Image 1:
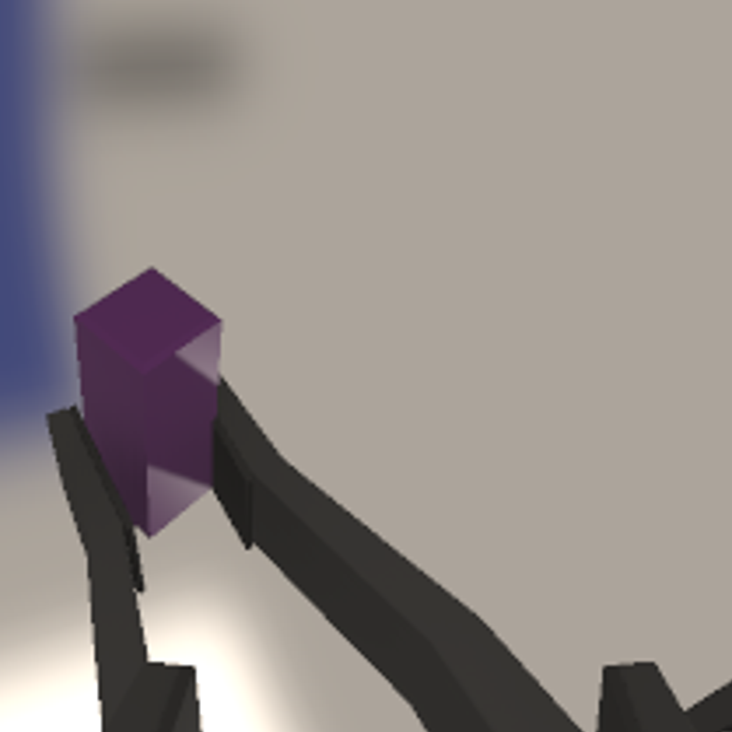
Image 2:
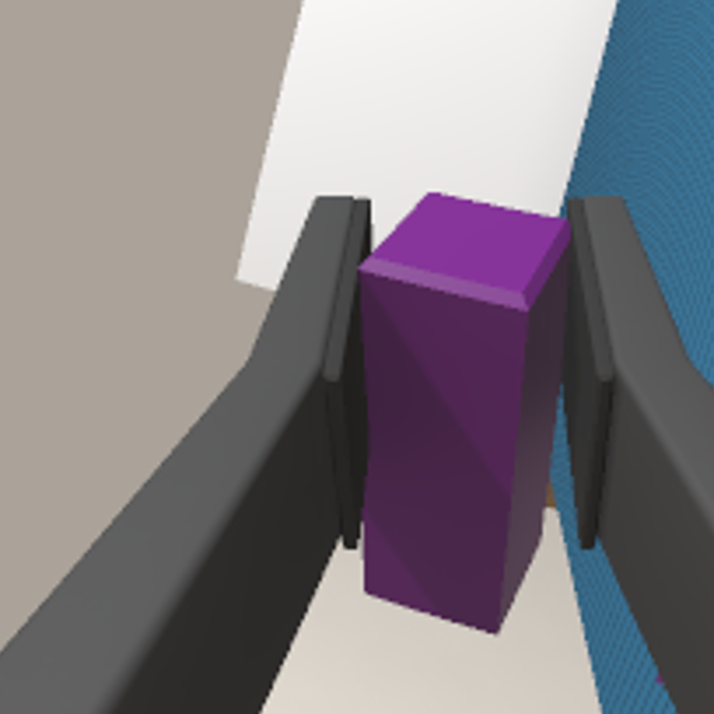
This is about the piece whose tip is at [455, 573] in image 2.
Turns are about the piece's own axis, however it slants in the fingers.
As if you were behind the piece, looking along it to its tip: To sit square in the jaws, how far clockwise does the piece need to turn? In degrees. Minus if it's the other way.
-20
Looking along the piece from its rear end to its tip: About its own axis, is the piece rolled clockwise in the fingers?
Yes
